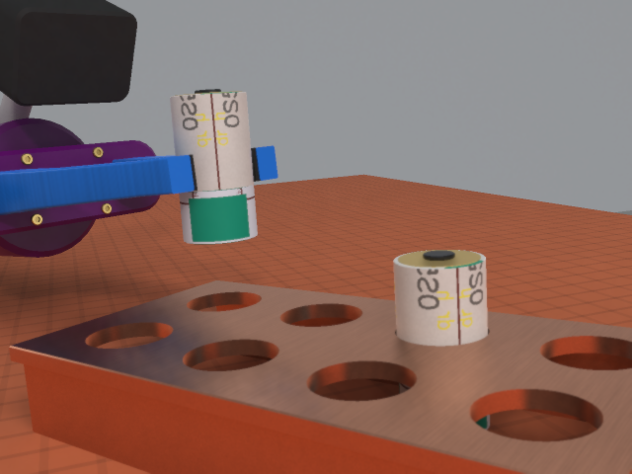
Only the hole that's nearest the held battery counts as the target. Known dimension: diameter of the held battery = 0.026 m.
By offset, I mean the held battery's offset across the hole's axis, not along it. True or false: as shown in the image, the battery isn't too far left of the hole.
True
